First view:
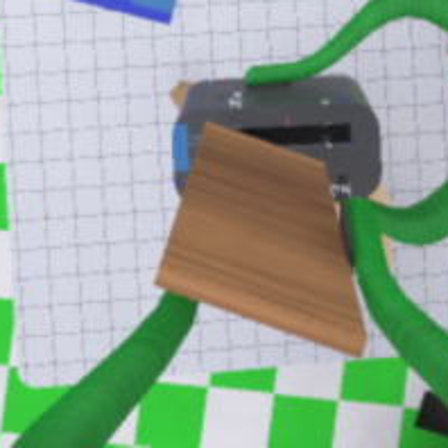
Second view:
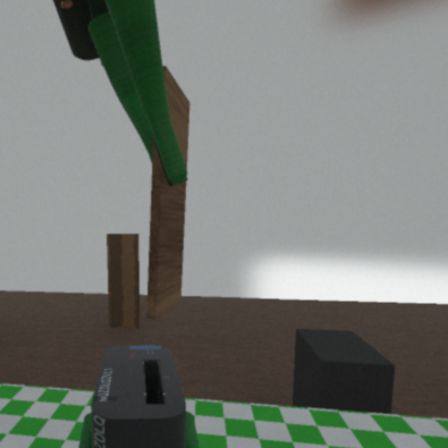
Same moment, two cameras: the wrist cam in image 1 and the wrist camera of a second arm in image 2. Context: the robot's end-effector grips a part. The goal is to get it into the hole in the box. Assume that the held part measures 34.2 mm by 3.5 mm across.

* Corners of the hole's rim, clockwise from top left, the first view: [232, 129], [350, 124], [351, 143], [233, 148]
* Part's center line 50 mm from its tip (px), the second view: [171, 178]
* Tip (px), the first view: [263, 147]
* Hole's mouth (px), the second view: [153, 378]

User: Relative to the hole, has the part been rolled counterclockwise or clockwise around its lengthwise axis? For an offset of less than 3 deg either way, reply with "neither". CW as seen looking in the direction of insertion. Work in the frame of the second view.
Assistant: Clockwise
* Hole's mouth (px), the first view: [292, 136]
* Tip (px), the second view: [165, 309]

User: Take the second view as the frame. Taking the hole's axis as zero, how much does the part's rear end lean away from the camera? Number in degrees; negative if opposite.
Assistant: 0

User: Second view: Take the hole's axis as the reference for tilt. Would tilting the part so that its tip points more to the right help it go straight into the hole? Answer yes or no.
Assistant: yes

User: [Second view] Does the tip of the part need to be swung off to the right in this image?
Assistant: Yes.
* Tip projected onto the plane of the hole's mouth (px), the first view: [263, 120]
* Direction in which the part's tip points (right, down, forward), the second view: [-0.03, 1.00, 0.08]
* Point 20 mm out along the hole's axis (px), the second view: [152, 325]
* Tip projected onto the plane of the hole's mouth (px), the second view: [165, 369]

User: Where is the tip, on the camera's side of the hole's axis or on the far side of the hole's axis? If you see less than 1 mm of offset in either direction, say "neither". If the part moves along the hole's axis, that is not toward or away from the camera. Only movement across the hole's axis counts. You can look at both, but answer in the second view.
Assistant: Far side

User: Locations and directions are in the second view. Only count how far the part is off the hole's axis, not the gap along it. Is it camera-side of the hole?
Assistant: No.

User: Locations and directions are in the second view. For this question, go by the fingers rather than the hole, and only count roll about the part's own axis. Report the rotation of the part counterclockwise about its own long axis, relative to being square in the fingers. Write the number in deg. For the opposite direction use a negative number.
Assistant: -22
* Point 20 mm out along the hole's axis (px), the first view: [295, 160]
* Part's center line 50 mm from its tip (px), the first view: [261, 222]
